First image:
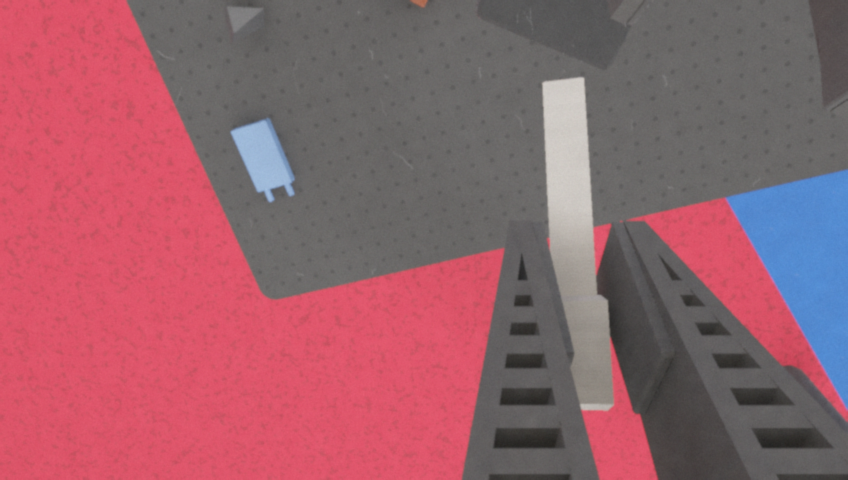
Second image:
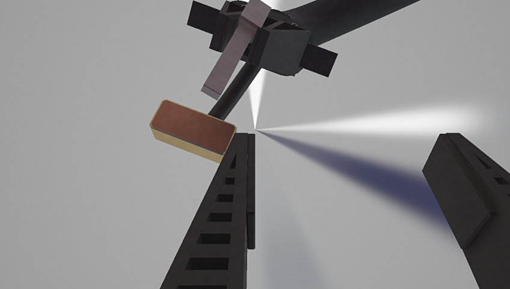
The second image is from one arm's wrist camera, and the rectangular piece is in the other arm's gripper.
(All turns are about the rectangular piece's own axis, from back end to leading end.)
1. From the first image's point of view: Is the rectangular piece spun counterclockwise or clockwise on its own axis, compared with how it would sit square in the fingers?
Counterclockwise
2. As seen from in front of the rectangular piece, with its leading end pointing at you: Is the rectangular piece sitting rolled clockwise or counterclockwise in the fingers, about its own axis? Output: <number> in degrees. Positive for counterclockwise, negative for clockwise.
-15
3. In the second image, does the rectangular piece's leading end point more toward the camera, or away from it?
Toward
